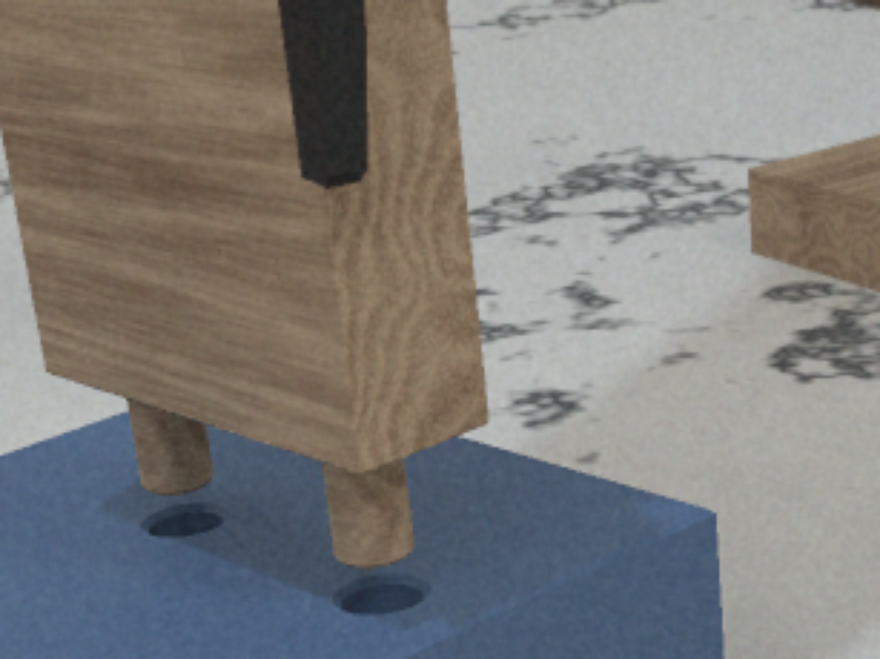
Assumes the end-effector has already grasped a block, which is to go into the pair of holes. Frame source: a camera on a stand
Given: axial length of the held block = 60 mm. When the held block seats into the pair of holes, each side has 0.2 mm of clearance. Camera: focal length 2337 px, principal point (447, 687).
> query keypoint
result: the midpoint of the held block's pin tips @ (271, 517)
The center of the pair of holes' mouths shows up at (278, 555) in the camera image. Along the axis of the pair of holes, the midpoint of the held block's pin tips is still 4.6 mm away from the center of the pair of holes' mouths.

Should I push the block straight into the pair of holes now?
Yes. It's lined up and straight, so guide it straight in.
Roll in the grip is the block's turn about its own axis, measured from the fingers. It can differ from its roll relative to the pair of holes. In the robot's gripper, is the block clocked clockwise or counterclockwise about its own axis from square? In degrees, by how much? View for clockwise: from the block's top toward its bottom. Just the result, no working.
counterclockwise, 16.9 degrees
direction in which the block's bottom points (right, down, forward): [0.10, 0.89, 0.43]
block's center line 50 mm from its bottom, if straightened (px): (204, 60)
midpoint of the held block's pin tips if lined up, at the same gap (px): (272, 517)
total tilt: 0.0 degrees
